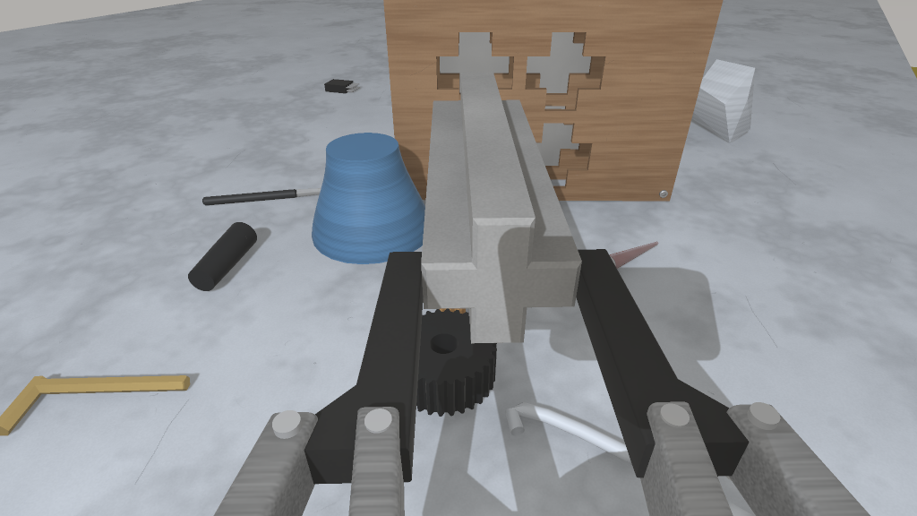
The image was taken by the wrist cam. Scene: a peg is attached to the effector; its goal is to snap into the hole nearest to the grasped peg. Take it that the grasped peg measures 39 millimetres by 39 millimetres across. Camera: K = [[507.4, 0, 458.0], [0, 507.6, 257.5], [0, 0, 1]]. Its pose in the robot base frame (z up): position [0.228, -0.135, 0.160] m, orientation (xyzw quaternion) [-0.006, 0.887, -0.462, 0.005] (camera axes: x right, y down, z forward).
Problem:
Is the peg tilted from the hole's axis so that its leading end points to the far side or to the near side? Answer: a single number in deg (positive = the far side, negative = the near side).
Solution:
+0.7
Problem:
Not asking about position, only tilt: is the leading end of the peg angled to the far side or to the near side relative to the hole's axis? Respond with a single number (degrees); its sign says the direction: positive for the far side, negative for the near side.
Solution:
+0.7
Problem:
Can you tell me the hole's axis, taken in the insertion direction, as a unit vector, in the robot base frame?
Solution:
[0.00, -1.00, 0.00]
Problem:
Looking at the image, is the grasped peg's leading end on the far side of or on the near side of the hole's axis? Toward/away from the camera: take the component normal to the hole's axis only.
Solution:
far side
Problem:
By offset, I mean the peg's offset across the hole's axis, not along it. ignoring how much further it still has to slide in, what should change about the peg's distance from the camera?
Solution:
make it closer
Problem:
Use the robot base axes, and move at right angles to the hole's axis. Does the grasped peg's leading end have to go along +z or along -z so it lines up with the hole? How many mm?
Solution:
+z, 2.1 mm
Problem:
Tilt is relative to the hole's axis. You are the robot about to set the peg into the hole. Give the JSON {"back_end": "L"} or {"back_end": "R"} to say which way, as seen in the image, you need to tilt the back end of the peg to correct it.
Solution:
{"back_end": "L"}
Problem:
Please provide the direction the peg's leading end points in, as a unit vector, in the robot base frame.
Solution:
[0.03, -1.00, -0.01]
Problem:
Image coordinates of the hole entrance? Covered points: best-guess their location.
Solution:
[474, 73]
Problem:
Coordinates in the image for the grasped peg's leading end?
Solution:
[476, 115]
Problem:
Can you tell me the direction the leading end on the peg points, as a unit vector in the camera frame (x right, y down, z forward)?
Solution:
[-0.02, -0.56, 0.83]
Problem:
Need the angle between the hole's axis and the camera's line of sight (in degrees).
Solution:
15.0 degrees
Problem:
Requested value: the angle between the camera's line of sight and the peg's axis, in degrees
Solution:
18.7 degrees
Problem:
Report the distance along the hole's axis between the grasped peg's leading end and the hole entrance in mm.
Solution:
Can't tell exactly when looking along the axis: about 46 to 77 mm. A look from the side would settle it.
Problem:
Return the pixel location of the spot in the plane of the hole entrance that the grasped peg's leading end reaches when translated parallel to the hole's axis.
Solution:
[474, 77]
